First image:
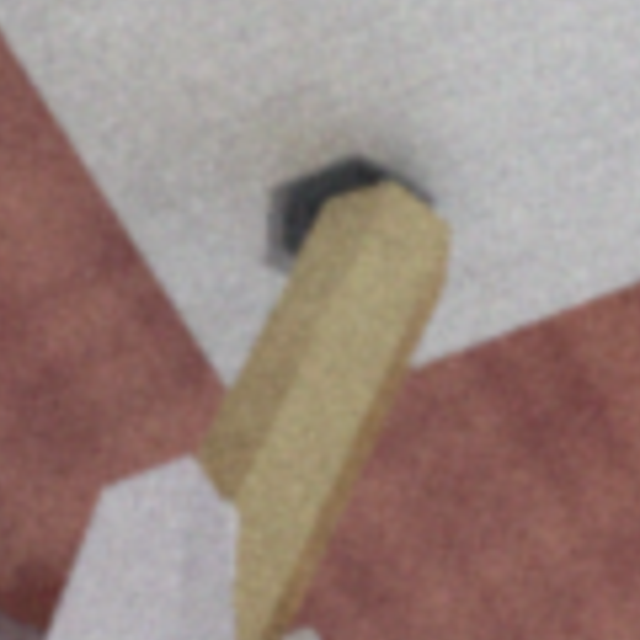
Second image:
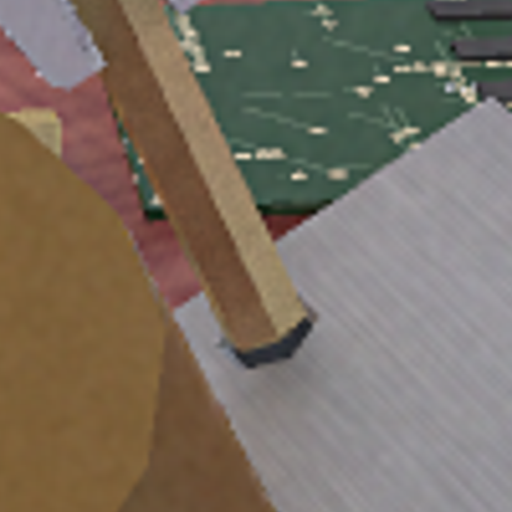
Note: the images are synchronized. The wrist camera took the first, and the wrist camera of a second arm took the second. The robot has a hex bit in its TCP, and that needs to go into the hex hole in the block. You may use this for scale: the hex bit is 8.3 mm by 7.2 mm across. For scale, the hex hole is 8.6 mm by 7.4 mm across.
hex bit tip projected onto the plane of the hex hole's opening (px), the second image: (276, 344)
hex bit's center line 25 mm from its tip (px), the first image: (257, 509)
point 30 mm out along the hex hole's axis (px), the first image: (340, 572)

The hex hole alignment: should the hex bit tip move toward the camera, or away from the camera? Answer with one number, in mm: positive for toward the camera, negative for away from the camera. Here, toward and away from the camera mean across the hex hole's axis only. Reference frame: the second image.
-2.5

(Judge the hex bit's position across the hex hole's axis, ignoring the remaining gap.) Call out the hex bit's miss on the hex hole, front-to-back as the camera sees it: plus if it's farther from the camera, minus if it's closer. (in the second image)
-2.5 mm
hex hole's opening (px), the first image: (348, 231)
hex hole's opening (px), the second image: (267, 331)

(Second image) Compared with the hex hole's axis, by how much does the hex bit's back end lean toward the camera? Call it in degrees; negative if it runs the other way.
-15

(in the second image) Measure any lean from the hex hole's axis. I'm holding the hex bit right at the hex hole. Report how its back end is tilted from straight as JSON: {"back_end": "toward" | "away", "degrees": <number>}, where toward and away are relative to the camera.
{"back_end": "away", "degrees": 15}
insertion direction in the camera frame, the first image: [0.06, -0.67, 0.74]
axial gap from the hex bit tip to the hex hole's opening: 1.9 mm
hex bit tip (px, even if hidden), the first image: (389, 238)
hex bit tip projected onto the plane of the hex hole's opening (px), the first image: (390, 218)
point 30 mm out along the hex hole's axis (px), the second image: (130, 98)
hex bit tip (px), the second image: (268, 330)
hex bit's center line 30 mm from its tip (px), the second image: (135, 52)
